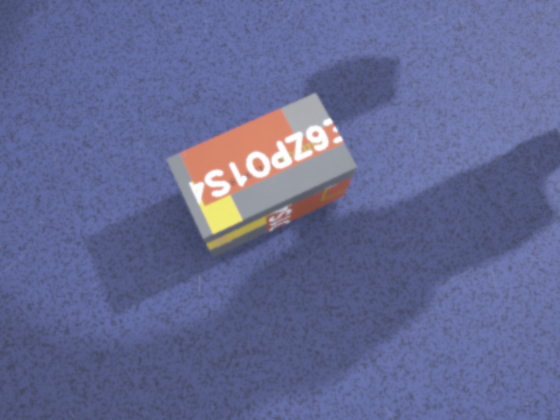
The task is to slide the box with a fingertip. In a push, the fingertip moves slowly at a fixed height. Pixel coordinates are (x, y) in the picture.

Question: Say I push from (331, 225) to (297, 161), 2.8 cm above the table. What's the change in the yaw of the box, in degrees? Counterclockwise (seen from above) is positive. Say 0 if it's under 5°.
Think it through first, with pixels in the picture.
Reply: In the picture, it goes mostly up.
The center of mass is at (262, 179).
The push's line passes right of the center of mass.
Pushing up, right of the center of mass, turns it counterclockwise.
Answer: 27
